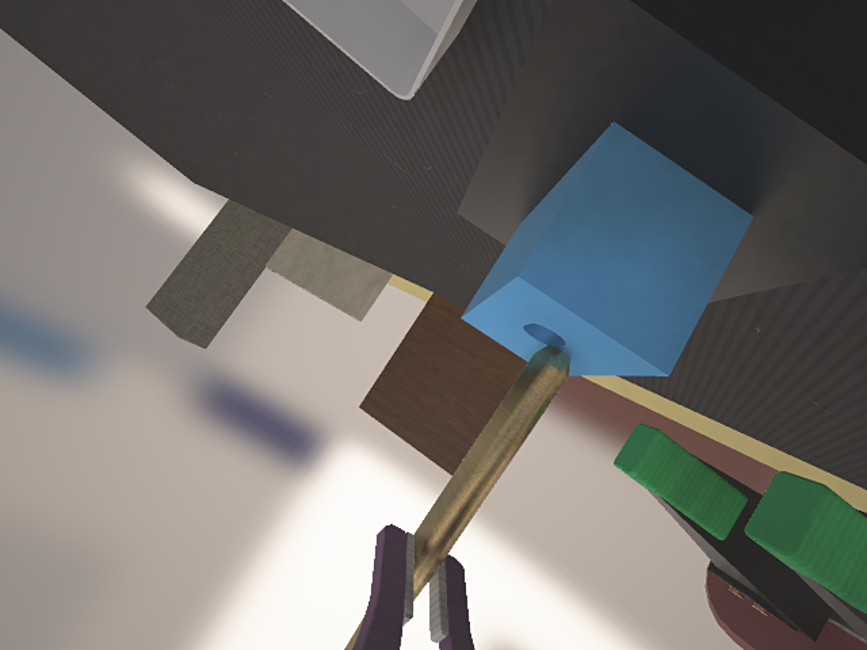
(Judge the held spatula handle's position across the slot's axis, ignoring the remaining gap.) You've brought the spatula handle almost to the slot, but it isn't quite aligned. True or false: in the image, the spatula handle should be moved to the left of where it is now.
True
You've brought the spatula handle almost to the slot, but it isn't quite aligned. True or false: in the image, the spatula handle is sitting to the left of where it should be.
False
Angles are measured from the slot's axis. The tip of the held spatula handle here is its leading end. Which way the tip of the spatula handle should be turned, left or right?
It should be turned to the left.
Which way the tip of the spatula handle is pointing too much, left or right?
It points too much to the right.
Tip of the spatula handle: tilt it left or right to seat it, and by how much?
Left by 3°
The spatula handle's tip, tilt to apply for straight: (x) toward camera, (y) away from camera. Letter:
y
